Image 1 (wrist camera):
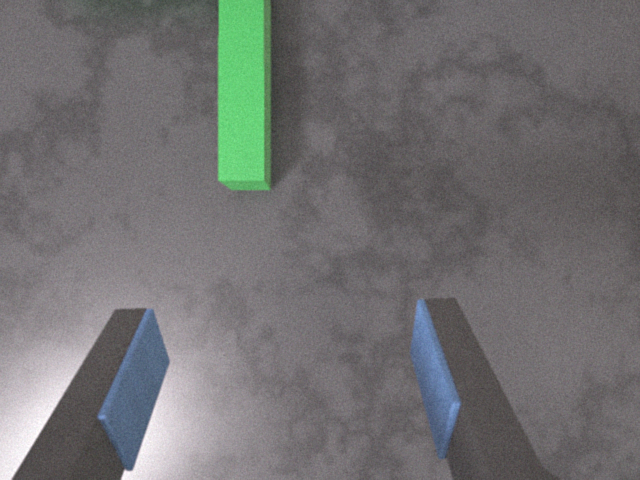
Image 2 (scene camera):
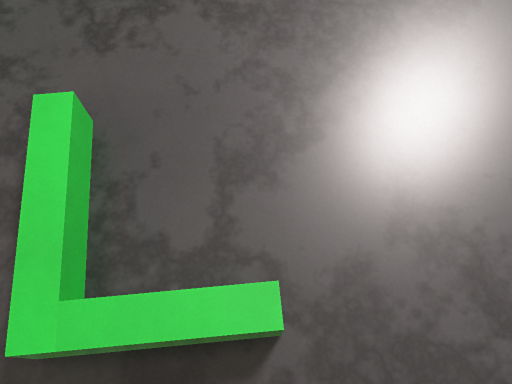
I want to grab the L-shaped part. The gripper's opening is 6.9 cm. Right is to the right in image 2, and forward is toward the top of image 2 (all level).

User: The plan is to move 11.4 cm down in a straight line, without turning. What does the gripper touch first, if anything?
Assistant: Nothing
